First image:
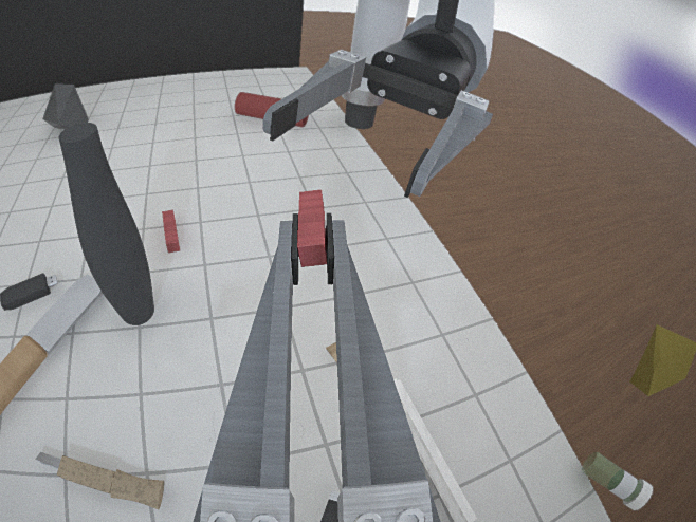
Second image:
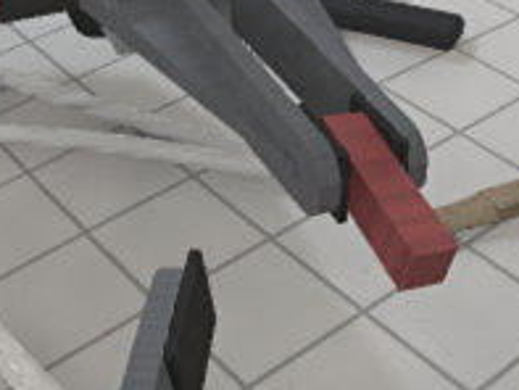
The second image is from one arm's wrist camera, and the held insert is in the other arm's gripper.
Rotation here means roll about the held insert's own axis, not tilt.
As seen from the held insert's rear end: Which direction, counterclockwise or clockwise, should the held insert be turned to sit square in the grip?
clockwise
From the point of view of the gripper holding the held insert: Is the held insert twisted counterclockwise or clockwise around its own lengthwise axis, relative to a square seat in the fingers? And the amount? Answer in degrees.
7° counterclockwise
